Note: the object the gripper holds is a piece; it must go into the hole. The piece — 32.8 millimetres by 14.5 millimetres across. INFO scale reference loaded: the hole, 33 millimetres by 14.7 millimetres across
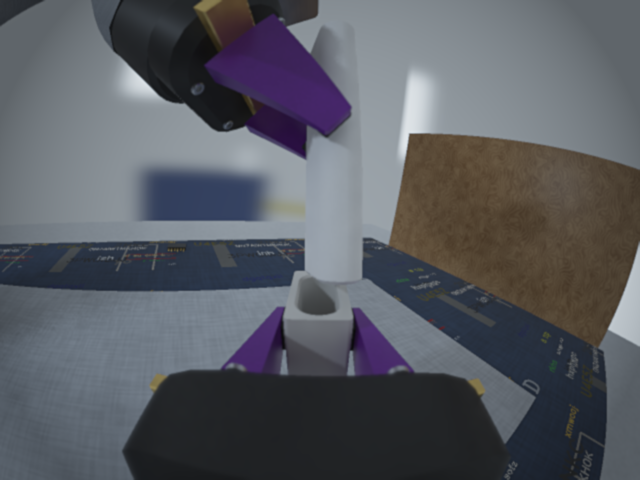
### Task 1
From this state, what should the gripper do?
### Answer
Tilt the piece's tail end 13.8° toward the camera, pivoting on its tip. Turn it 14.8° clockwise, as seen from its tail end. Shift the piece 4.2 mm left and 3.7 mm away from the camera. Then slide it straight in.
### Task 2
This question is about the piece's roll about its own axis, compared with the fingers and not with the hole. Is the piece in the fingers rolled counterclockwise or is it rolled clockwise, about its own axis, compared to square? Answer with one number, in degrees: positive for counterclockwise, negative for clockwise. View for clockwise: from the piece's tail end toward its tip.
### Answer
14.8
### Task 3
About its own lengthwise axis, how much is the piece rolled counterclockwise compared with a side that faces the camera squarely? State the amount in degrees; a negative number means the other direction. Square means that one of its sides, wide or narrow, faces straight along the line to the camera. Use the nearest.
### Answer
17.3
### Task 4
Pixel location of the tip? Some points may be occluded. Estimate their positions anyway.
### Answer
(330, 276)
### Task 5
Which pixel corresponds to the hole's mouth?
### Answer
(318, 291)
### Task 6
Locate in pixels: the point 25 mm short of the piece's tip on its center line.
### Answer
(331, 206)
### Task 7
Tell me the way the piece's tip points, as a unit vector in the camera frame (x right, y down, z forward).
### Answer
[-0.01, 1.00, 0.02]
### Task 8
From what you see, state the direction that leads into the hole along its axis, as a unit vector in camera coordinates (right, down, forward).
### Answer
[-0.02, 0.97, 0.26]
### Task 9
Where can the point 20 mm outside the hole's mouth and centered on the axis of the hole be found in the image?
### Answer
(319, 240)
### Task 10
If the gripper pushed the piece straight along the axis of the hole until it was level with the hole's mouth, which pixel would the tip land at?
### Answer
(329, 295)
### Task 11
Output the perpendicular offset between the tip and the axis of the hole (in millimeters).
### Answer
5.6
